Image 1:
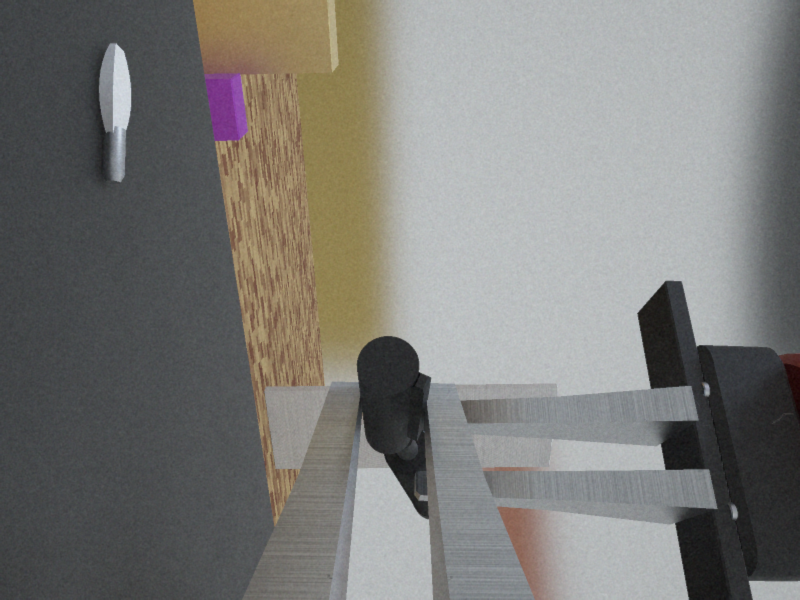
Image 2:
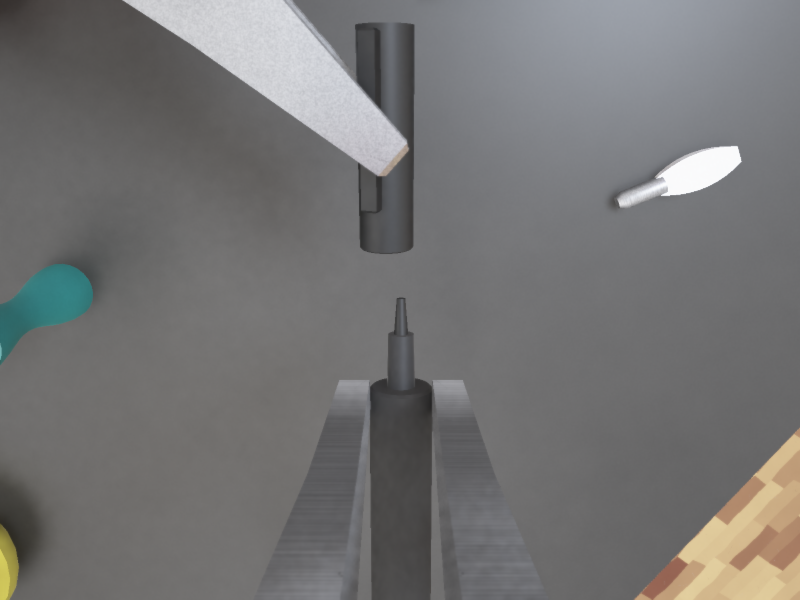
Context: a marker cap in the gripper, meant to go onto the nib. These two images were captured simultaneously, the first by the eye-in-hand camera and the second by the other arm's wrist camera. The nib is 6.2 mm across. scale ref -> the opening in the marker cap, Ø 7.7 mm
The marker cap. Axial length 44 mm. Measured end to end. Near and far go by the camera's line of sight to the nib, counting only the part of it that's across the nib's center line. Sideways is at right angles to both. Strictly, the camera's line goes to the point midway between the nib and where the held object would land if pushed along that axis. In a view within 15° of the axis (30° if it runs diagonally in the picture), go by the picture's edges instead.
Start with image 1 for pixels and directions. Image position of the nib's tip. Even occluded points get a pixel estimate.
x=398, y=430
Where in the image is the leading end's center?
x=388, y=431
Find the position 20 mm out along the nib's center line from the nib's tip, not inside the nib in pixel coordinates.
x=387, y=407
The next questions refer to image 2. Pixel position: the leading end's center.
x=386, y=247
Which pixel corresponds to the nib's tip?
x=401, y=298
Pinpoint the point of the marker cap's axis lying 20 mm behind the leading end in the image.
x=385, y=152
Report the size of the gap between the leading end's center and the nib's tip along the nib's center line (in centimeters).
1.09
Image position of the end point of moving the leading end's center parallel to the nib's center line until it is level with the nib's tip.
x=386, y=297
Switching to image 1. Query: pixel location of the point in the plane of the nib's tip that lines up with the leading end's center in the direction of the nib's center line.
x=394, y=442
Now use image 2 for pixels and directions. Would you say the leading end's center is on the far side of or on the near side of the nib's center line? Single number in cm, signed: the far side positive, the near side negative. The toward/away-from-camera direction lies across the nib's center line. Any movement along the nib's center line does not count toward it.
0.11
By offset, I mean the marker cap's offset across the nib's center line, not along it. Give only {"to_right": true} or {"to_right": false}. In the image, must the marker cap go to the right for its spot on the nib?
{"to_right": true}
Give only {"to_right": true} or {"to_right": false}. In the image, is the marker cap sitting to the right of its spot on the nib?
{"to_right": false}
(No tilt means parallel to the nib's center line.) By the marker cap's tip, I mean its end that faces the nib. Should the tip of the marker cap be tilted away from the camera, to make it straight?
No
